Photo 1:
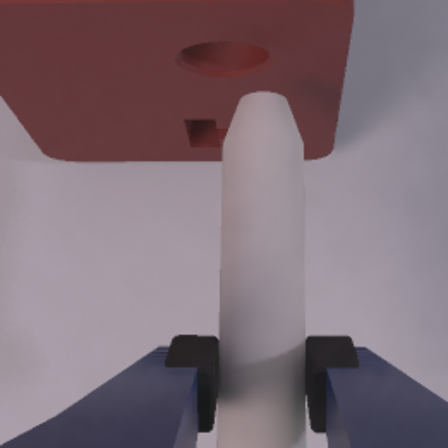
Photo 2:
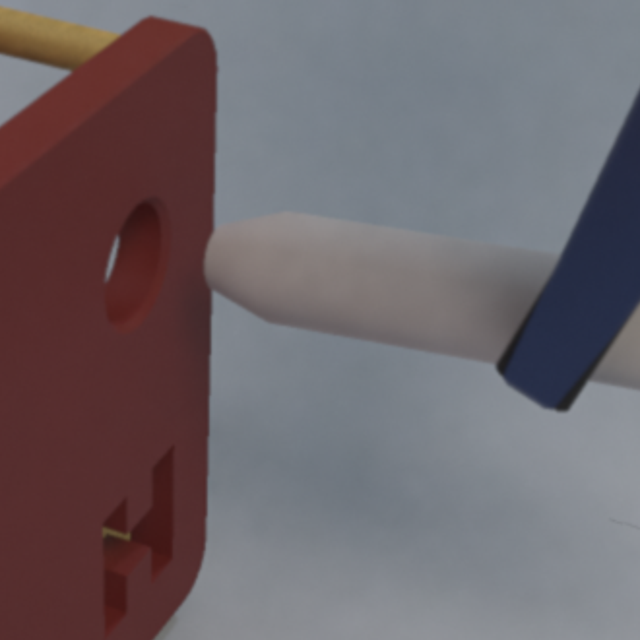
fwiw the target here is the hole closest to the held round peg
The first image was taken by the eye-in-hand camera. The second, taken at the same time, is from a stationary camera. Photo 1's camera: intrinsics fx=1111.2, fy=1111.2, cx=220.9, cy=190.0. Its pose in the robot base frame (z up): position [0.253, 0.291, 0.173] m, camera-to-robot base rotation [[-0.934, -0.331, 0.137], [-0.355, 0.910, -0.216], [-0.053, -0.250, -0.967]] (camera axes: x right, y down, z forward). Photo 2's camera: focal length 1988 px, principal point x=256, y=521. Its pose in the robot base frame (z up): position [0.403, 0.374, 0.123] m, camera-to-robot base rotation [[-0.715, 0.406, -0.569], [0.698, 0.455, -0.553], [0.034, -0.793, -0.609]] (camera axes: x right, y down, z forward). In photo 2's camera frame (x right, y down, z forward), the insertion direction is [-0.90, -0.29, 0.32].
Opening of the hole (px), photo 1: x=224, y=60
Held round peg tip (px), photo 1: x=263, y=102
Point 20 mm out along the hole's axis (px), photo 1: x=223, y=189
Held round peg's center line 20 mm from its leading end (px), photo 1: x=262, y=230
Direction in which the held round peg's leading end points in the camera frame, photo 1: [0.02, -0.94, 0.35]
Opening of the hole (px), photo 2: x=138, y=265
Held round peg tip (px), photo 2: x=219, y=257
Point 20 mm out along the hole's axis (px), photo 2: x=312, y=313
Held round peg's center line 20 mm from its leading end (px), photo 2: x=394, y=287
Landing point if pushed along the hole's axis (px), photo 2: x=164, y=242
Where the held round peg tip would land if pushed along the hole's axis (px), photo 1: x=263, y=60
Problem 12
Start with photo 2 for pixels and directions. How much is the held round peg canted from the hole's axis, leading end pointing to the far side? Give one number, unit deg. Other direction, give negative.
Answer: 3
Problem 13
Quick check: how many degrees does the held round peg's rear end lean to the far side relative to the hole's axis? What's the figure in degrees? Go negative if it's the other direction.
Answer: -3
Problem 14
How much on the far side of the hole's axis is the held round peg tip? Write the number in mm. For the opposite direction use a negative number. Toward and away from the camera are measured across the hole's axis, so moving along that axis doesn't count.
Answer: 4.9
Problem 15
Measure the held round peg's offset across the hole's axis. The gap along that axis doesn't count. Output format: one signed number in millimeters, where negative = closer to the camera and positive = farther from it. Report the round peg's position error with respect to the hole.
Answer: 4.9
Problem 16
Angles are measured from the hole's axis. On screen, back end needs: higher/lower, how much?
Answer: Lower, 5°
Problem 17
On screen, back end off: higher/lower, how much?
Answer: Higher, 5°
